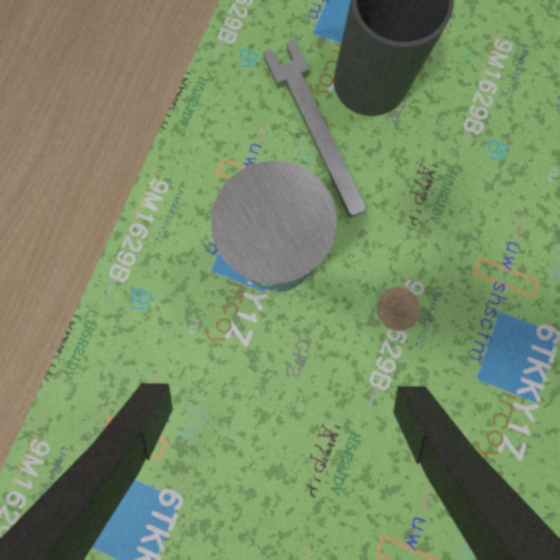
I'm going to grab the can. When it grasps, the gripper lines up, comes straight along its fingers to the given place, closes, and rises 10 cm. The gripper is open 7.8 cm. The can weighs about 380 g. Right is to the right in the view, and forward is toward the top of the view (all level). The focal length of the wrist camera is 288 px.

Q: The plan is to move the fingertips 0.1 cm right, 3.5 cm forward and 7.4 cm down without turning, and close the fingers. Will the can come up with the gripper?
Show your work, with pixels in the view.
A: Open fingertips: (221, 300) and (348, 302)
Their height above the table: 9.8 cm
Way in: clear.
Between the pads: nothing. They close 0.6 cm to the side of it.
Answer: No.

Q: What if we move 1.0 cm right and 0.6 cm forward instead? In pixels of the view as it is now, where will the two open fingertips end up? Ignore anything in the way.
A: (200, 379) and (422, 381)

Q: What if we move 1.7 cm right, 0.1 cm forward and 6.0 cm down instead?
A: (243, 360) and (383, 361)

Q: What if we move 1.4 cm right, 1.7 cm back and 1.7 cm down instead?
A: (219, 426) and (413, 429)

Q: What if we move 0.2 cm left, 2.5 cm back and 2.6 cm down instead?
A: (187, 437) and (368, 440)

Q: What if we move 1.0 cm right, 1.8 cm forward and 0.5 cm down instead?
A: (204, 343) and (414, 345)

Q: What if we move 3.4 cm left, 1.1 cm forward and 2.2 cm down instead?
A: (114, 354) and (295, 356)

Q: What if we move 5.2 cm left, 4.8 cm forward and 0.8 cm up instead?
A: (13, 258) and (242, 260)

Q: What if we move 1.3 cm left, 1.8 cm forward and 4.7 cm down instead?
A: (182, 331) and (333, 332)
